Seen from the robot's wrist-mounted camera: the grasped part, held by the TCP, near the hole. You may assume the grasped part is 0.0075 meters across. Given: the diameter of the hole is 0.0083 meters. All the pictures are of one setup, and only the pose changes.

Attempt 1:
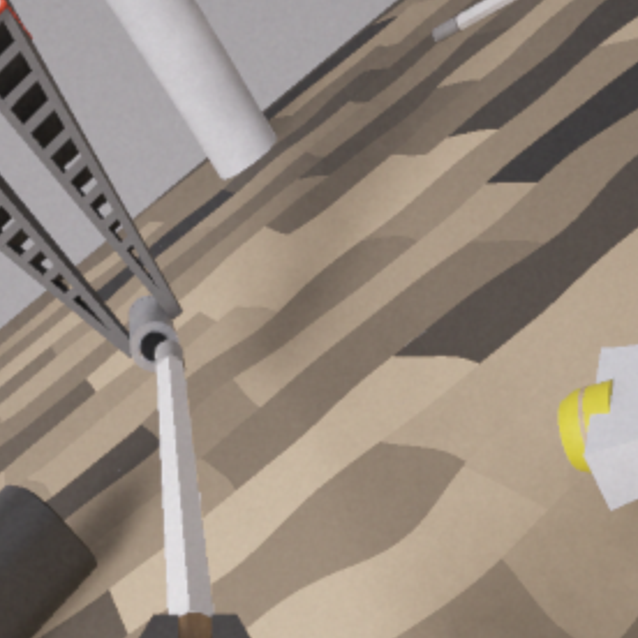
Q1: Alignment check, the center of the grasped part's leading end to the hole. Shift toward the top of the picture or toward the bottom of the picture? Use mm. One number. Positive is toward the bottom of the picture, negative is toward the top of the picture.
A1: +0.8

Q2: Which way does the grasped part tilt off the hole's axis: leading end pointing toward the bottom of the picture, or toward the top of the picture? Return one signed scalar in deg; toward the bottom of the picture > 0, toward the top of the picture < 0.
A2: -6
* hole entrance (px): (155, 347)
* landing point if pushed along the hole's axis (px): (167, 344)

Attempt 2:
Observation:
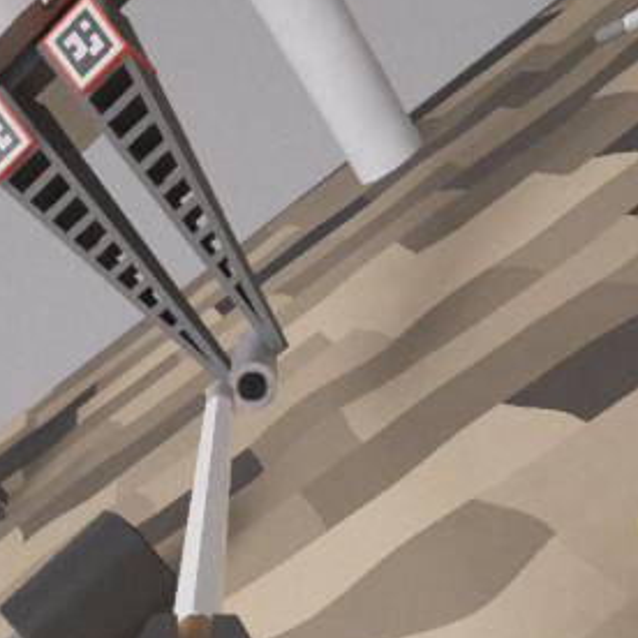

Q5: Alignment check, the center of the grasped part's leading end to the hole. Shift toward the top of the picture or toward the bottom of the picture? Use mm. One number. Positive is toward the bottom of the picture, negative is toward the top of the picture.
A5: +0.2

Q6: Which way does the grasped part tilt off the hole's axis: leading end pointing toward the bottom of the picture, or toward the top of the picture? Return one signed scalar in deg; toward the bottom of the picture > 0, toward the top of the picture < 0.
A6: 0
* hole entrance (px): (252, 387)
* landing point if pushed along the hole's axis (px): (223, 386)

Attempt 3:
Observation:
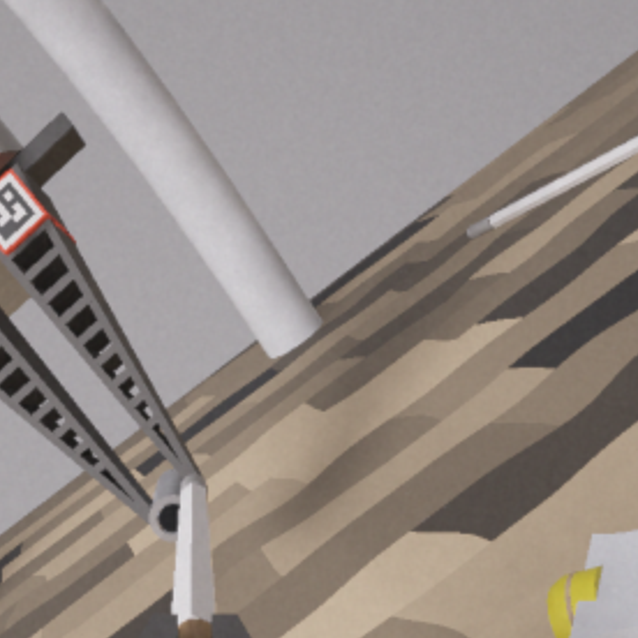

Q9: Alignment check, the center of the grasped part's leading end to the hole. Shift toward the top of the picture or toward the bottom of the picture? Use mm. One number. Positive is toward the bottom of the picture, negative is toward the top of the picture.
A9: +9.5

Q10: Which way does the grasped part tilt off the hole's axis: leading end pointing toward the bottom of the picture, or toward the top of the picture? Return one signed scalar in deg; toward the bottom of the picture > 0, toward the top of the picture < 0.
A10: 0
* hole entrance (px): (173, 518)
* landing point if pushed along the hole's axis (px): (194, 485)

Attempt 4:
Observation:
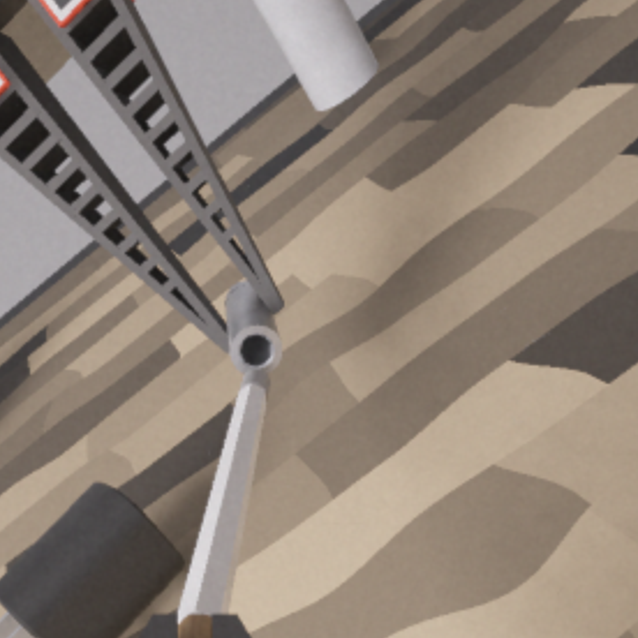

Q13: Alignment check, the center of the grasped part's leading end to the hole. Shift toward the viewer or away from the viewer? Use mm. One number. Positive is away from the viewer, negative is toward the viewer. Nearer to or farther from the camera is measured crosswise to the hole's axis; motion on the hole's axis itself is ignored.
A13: -7.9

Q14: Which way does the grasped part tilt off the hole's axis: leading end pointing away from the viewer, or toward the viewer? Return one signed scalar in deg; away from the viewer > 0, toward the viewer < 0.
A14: +4
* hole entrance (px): (256, 351)
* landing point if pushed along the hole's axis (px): (256, 380)

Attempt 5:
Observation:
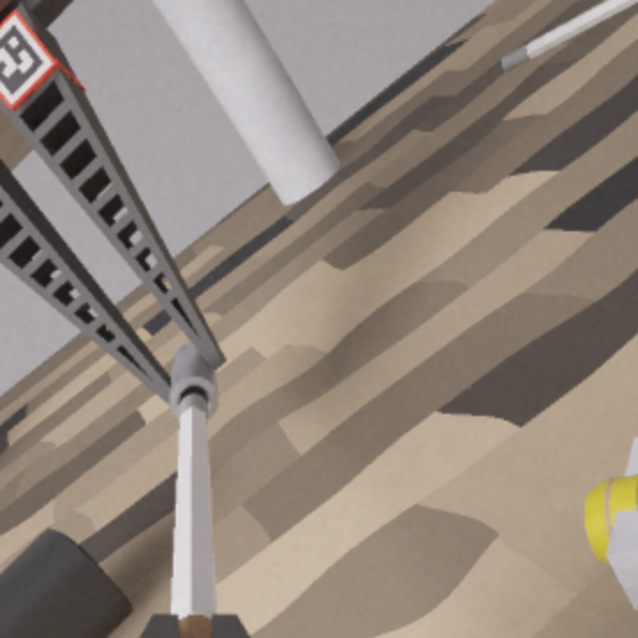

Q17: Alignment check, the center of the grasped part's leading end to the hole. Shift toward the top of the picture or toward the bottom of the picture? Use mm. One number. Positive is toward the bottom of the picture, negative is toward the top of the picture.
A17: 0.0

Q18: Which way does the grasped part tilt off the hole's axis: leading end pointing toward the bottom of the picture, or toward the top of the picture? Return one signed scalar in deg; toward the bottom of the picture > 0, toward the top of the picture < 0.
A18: 0
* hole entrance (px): (193, 401)
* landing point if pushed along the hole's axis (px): (193, 401)

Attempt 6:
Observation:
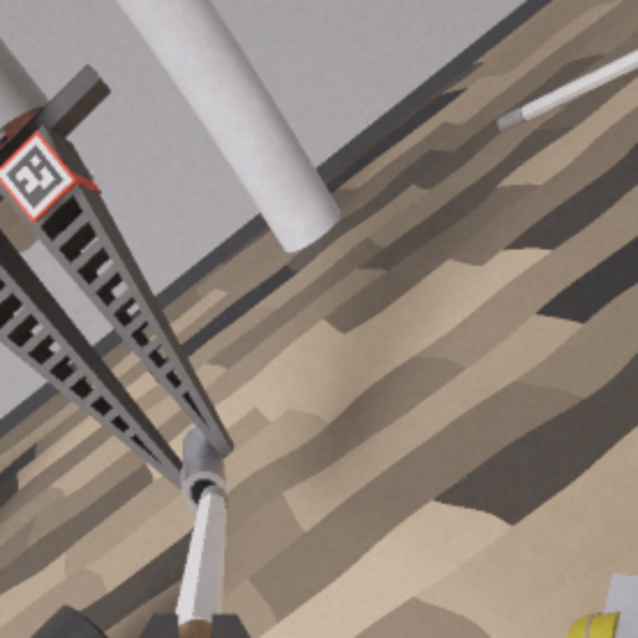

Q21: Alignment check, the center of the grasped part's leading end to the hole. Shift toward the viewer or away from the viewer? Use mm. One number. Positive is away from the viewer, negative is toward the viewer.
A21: +3.0

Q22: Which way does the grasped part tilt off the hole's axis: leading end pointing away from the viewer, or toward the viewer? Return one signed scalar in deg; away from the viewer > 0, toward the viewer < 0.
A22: +11
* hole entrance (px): (204, 493)
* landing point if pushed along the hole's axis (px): (213, 483)

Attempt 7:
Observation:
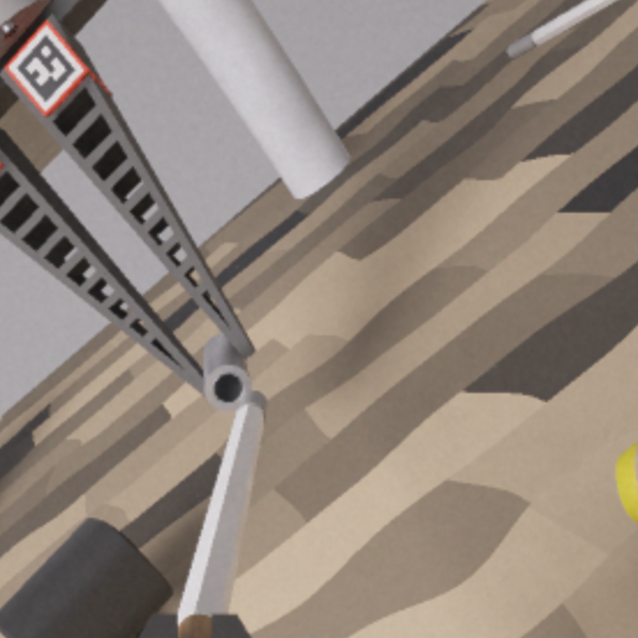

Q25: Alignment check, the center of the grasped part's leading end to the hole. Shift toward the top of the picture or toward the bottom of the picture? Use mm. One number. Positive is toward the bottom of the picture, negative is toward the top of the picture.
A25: +0.7

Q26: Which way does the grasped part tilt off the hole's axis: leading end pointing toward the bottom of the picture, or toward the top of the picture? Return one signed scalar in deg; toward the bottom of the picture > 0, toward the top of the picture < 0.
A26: -1
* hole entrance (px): (228, 388)
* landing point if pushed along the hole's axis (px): (250, 386)

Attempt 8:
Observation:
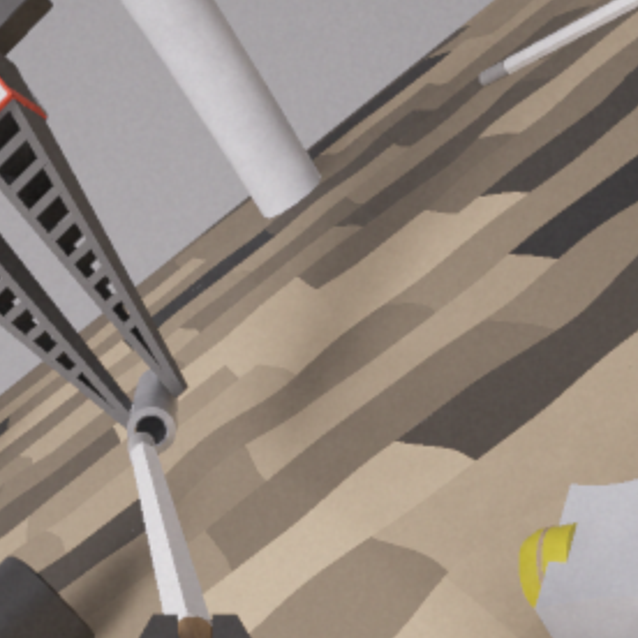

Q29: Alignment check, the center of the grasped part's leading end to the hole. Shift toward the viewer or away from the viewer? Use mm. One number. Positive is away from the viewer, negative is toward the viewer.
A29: -3.3

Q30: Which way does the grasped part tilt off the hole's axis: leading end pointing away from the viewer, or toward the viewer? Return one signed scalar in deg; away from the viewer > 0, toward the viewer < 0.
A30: +5
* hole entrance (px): (151, 431)
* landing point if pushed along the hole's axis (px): (141, 441)
